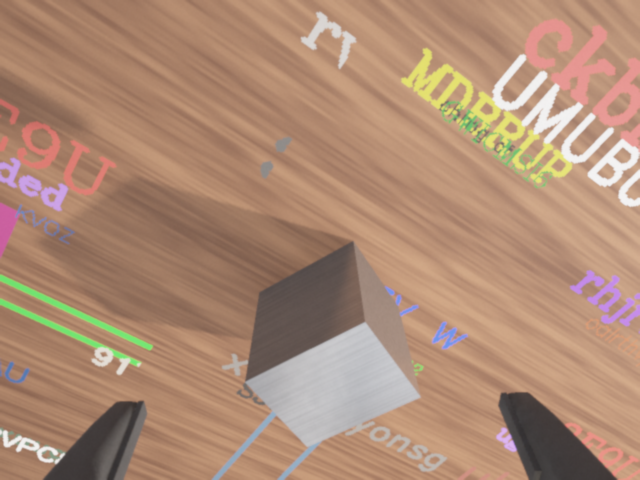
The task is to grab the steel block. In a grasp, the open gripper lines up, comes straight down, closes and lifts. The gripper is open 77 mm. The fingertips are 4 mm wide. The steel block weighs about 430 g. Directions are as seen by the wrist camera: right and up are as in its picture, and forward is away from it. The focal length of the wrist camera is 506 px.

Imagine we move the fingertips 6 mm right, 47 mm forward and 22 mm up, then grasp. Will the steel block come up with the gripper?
No

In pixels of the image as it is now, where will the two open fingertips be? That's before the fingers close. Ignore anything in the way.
(217, 286) and (464, 280)

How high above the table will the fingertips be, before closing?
18 mm
